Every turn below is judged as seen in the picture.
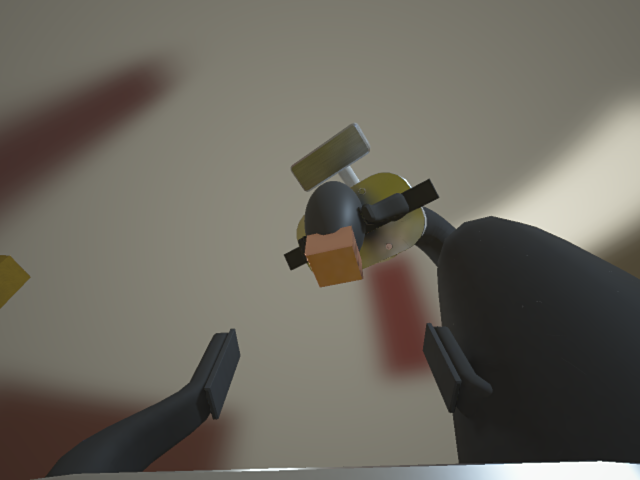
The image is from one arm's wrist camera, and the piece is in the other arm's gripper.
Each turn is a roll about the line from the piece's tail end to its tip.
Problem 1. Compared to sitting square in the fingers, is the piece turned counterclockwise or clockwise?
clockwise
